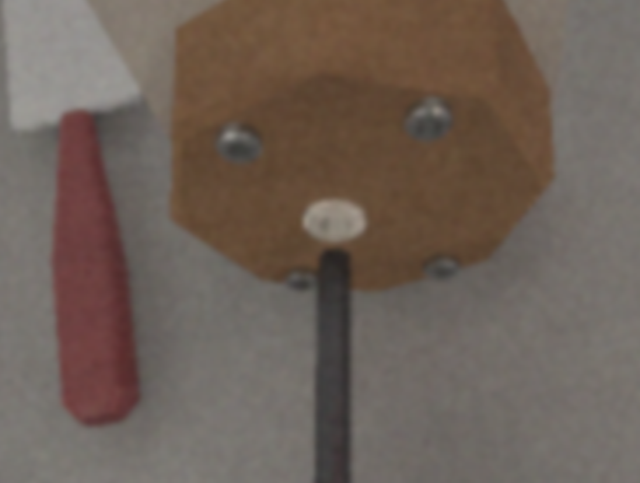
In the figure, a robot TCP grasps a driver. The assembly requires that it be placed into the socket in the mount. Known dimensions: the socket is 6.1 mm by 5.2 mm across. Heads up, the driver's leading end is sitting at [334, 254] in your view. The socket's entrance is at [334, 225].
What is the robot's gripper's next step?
It's lined up and straight, so push it straight in.

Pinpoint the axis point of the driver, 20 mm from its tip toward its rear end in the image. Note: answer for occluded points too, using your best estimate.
[333, 371]

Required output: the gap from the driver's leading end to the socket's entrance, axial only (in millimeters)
5.2

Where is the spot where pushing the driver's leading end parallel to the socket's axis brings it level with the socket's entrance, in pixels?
[334, 225]
